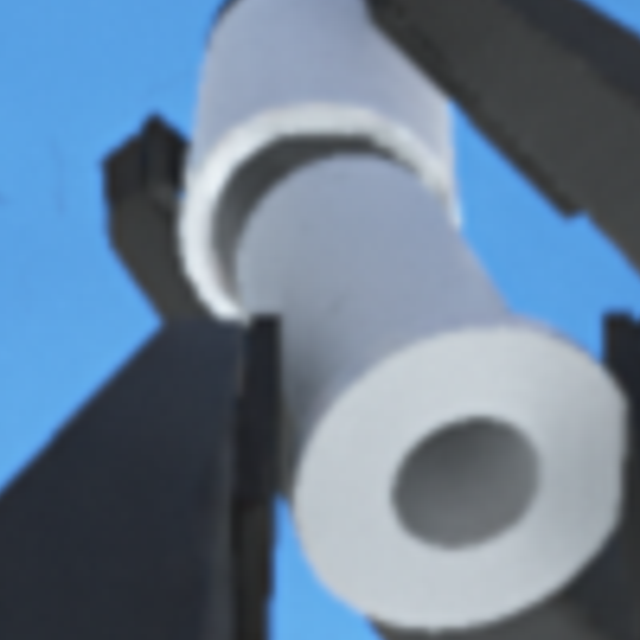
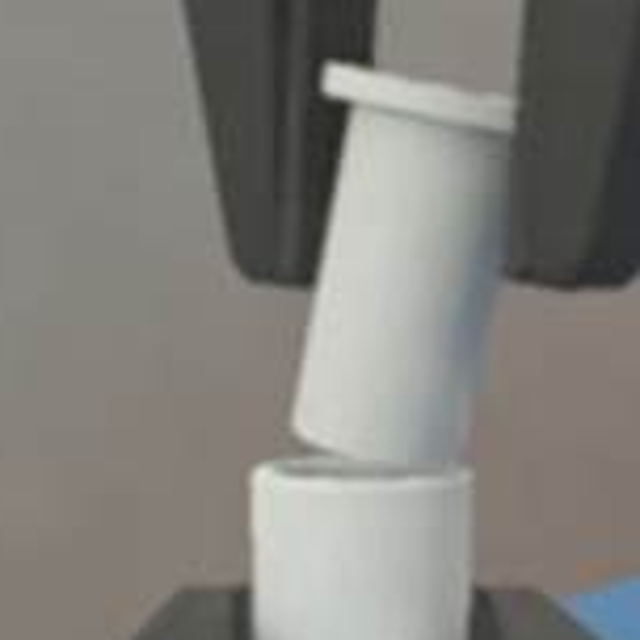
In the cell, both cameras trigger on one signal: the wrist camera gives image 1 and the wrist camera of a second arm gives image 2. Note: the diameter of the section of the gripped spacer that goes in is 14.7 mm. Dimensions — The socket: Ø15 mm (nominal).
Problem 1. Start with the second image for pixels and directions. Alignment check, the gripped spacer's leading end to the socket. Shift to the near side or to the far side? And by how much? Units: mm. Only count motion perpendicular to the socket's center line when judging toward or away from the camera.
1.3 mm to the far side
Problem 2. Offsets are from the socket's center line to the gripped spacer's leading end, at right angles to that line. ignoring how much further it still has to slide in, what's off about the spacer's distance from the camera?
it's too close
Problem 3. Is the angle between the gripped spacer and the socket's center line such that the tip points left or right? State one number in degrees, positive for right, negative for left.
-11
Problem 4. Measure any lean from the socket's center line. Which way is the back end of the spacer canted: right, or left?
It's canted right.
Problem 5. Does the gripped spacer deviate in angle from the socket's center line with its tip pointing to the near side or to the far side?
far side
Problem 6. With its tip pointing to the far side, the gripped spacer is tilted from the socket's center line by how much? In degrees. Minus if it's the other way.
8
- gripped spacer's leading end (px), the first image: (344,256)
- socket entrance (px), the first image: (319,235)
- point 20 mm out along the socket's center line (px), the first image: (315,385)
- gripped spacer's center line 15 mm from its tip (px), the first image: (403,365)
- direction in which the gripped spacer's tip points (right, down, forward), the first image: [-0.23, -0.50, 0.84]
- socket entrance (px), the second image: (362,469)
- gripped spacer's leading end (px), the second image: (376,440)
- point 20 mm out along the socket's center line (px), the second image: (365,230)
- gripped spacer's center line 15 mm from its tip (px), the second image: (414,265)
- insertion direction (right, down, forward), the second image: [0.00, 0.97, 0.25]
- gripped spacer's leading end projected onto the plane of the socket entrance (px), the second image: (375,470)
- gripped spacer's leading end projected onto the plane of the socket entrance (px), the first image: (344,239)
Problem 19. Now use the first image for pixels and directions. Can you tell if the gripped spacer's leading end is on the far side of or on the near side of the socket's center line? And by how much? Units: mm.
0.3 mm to the far side
